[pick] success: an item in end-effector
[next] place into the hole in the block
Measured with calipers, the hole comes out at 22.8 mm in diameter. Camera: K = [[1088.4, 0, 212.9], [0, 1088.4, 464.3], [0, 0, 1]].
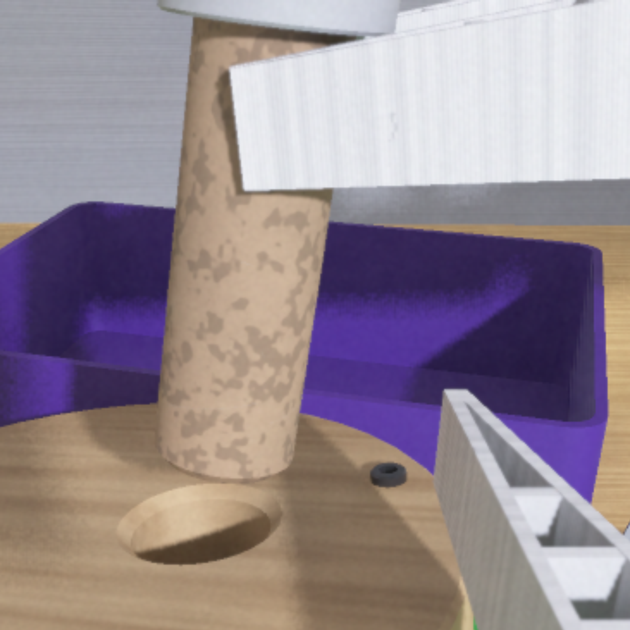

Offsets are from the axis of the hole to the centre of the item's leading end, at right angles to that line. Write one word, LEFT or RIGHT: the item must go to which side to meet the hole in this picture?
LEFT
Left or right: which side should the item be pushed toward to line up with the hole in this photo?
left
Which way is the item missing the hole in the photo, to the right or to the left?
It's missing it to the right.
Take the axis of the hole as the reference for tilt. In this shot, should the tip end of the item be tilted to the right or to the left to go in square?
It should be tilted to the right.
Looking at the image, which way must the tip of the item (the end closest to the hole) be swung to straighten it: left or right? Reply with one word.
right
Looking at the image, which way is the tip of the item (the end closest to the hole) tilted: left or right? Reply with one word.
left
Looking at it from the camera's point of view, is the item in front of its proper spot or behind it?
front
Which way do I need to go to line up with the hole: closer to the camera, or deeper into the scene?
Deeper into the scene.
